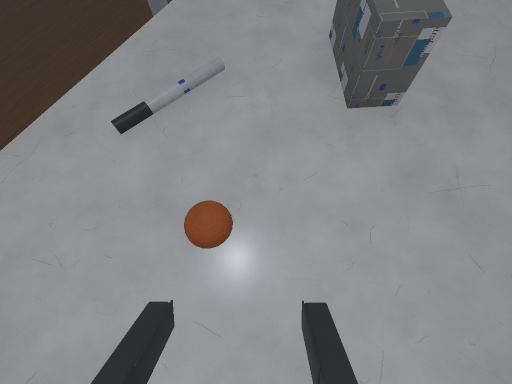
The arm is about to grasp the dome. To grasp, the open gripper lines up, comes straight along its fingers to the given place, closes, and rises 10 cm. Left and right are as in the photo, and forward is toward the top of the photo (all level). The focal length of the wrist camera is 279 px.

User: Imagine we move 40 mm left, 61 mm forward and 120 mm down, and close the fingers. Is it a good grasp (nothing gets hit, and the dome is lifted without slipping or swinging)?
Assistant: No.

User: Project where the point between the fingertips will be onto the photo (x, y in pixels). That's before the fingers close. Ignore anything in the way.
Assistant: (205, 240)

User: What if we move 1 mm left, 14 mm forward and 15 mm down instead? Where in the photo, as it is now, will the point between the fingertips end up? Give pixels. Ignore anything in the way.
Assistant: (239, 279)

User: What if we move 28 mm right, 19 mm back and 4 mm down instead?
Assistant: (314, 371)
